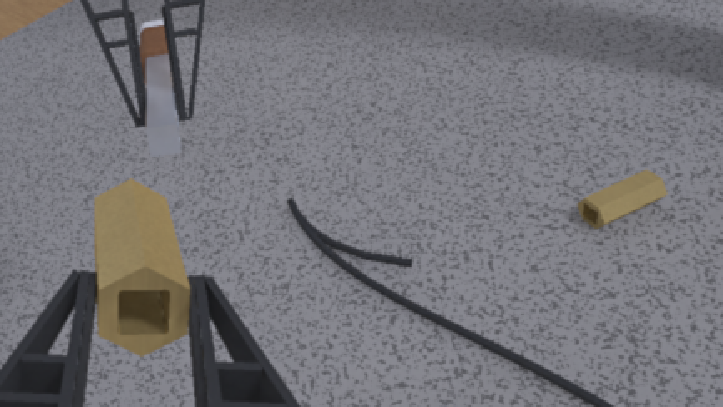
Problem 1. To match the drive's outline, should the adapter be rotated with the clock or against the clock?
against
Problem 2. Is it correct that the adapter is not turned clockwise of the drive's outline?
No
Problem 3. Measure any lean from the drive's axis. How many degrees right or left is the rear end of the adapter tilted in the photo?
5° right.
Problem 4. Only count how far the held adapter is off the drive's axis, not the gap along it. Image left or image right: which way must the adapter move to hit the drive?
Image right
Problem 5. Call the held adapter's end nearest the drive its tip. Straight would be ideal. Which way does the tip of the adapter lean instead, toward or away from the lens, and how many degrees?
Away from the lens, 2°
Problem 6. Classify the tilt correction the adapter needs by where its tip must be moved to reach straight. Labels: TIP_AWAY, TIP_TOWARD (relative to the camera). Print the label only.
TIP_TOWARD
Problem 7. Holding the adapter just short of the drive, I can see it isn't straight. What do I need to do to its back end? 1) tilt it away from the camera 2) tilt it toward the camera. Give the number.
1
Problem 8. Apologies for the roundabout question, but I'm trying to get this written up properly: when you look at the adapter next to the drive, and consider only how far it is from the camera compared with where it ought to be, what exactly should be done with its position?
Move it closer to the camera
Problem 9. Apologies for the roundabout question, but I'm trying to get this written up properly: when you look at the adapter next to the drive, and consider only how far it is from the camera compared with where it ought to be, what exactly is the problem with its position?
It's too far from the camera
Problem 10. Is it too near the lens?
No
